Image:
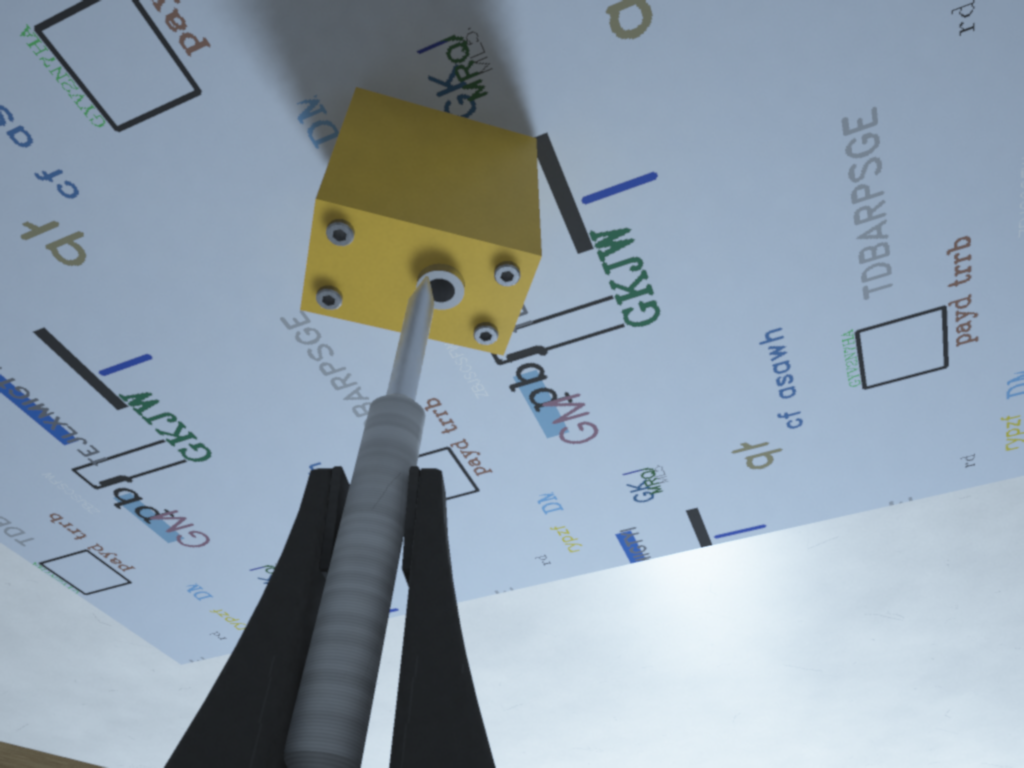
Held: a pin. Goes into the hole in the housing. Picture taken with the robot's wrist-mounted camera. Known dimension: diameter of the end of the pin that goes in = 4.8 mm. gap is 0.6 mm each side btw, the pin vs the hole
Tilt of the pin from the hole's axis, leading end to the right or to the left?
Right
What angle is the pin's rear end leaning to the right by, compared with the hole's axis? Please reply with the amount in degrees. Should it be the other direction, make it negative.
-3
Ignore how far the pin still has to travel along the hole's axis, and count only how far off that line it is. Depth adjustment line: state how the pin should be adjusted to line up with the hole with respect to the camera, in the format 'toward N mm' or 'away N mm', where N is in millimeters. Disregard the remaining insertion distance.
away 7.4 mm
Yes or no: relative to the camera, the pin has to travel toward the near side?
No
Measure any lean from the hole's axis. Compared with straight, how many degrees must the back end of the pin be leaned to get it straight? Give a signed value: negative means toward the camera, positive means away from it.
-6°
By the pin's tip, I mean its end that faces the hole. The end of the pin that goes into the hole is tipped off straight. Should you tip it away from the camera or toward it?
away
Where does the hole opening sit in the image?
(440, 290)
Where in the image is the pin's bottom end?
(427, 277)
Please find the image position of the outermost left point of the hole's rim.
(425, 288)
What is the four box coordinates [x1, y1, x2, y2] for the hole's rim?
[425, 278, 455, 302]
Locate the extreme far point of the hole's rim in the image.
(438, 302)
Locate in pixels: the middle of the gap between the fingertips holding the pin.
(380, 478)
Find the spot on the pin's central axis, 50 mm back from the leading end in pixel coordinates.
(377, 506)
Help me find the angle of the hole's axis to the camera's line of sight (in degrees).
37°
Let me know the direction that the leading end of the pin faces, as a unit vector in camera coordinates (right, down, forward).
[0.07, -0.75, 0.66]
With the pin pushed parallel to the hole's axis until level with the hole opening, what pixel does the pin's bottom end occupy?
(429, 257)
